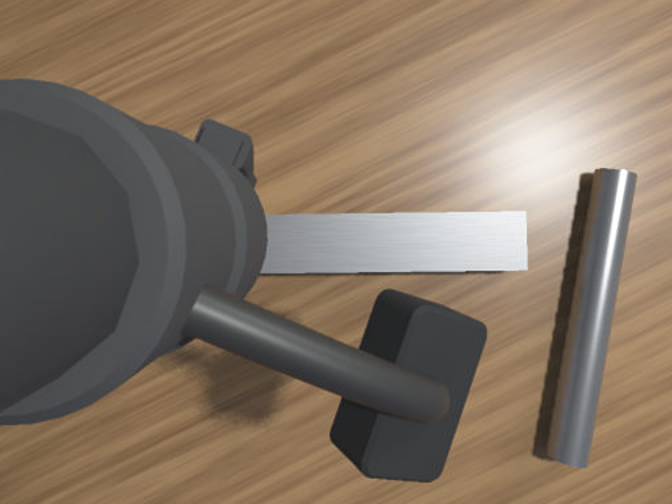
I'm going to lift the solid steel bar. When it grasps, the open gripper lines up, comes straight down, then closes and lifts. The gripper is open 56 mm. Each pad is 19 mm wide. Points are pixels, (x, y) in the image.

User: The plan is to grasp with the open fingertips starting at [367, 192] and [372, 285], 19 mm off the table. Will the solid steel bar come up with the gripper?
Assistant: Yes
